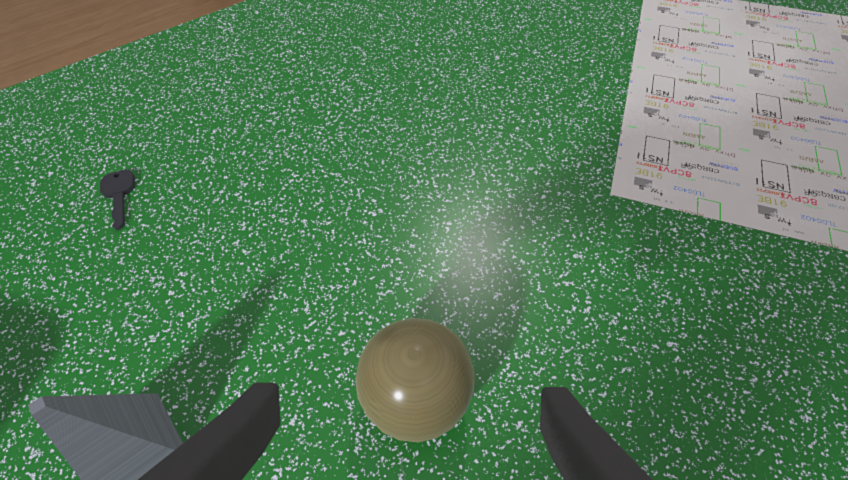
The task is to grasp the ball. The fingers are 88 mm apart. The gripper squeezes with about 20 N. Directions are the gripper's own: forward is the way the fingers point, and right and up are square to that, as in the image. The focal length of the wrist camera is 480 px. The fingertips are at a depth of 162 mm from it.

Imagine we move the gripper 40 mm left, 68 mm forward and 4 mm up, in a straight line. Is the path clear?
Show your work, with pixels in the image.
Path of the gripper's tip: [409, 407] to [332, 327]
Height above the table: 87 mm to 42 mm
After 55 mm, a finger hits the ball at [452, 364].
Answer: No

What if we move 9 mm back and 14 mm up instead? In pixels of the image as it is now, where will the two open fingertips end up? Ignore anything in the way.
[268, 378] and [548, 383]

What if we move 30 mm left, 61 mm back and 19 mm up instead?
[38, 464] and [461, 472]

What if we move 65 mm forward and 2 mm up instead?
[323, 332] and [510, 334]

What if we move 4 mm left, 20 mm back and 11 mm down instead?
[246, 471] and [539, 477]
